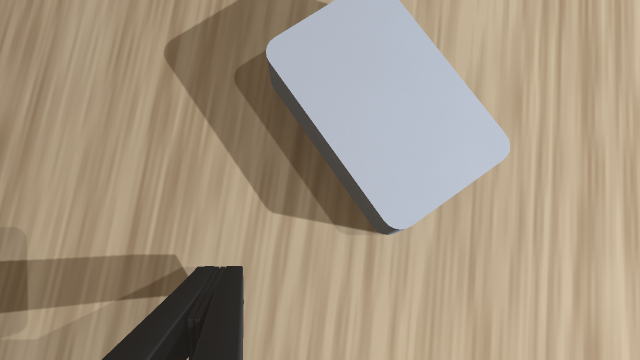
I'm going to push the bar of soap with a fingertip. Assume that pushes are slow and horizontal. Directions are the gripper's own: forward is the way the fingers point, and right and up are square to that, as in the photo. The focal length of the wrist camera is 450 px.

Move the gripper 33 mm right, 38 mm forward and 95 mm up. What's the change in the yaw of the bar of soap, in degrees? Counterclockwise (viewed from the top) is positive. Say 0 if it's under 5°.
-36
